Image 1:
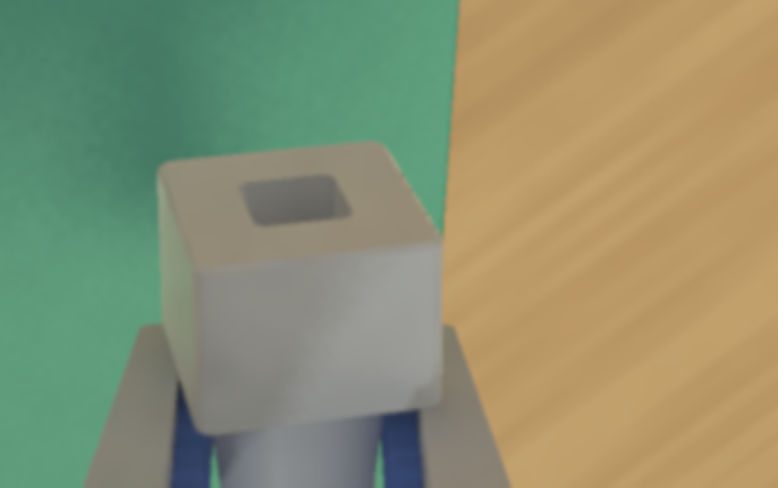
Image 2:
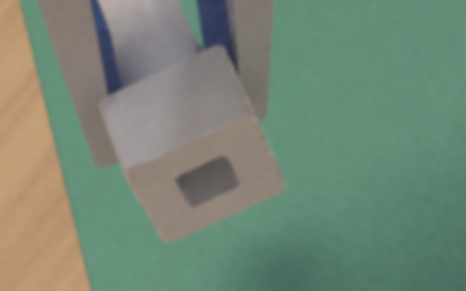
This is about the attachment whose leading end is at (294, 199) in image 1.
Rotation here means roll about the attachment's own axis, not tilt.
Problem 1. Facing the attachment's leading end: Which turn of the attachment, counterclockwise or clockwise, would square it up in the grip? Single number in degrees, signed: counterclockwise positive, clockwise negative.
-12

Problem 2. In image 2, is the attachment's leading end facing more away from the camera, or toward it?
toward

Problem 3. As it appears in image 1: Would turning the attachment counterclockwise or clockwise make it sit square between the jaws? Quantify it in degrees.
12° clockwise

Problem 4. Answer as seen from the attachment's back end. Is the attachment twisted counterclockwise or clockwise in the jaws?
clockwise
